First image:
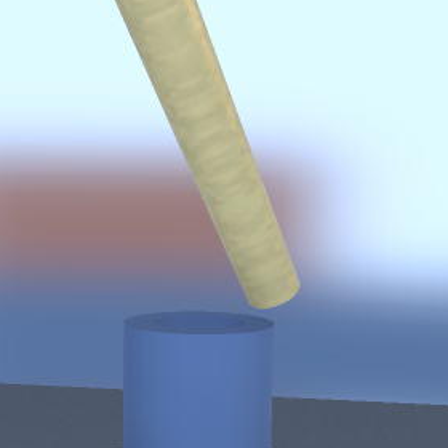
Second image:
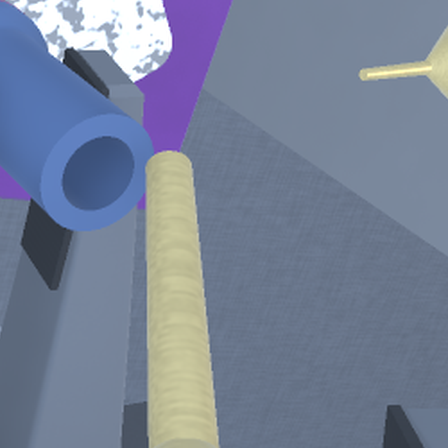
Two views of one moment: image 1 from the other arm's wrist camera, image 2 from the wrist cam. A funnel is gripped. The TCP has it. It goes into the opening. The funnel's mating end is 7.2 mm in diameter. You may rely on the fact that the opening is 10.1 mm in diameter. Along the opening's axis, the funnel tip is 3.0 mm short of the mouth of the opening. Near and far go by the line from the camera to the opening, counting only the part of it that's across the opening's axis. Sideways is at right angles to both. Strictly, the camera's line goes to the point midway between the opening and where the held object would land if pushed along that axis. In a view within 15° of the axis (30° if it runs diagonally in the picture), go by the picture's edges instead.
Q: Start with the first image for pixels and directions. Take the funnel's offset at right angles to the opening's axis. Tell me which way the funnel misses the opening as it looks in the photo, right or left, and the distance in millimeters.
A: Right, 7.9 millimeters
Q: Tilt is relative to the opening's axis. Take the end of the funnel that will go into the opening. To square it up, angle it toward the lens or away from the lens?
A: Toward the lens
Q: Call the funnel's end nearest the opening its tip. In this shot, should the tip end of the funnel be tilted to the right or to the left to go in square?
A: It should be tilted to the left.
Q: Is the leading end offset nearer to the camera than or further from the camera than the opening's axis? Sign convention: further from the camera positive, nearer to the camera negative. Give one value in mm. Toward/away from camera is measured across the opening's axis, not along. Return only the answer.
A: 2.5
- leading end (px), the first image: [274, 292]
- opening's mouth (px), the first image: [198, 322]
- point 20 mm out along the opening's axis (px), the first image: [201, 130]
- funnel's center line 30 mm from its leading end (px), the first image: [169, 34]
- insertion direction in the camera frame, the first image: [0.00, 0.98, 0.18]
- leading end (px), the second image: [168, 168]
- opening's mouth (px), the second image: [98, 174]
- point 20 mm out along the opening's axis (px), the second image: [182, 249]
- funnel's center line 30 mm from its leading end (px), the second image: [178, 358]
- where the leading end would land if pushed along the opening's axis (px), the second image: [156, 158]
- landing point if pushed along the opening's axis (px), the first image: [273, 319]
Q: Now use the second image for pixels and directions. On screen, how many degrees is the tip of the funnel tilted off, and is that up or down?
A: 30°, up
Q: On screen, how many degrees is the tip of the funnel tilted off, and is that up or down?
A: 30°, up
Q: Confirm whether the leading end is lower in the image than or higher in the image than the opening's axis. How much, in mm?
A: higher, 6.2 mm
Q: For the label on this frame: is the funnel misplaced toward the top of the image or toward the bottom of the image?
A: Top
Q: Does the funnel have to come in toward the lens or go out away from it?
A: in
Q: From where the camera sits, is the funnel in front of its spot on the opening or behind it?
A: behind
